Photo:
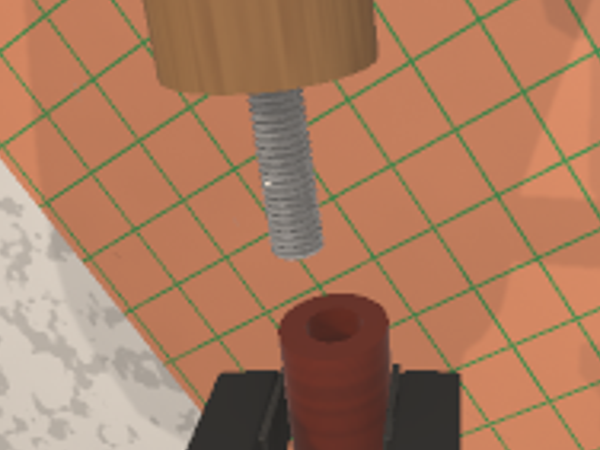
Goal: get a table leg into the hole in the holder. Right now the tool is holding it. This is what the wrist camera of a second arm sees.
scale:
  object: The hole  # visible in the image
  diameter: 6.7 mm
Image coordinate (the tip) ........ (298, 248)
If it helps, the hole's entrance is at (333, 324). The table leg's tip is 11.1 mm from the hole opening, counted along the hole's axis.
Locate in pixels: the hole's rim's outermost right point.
(361, 321)
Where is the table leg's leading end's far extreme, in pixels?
(297, 237)
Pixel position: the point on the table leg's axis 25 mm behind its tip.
(265, 29)
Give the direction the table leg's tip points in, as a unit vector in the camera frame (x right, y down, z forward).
[0.06, 0.93, 0.38]
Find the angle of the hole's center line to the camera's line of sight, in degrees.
53°
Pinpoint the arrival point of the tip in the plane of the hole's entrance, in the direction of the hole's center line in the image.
(306, 327)
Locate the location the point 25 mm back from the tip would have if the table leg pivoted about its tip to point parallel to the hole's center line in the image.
(275, 34)
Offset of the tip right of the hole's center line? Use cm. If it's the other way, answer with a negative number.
-0.3
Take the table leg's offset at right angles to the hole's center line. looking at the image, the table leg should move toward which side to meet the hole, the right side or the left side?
the right side
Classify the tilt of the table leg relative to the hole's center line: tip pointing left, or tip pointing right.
right
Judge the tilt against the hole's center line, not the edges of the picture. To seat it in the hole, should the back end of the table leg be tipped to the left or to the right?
right
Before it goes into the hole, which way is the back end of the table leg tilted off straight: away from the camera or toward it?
The back end is tilted 5° away from the camera.
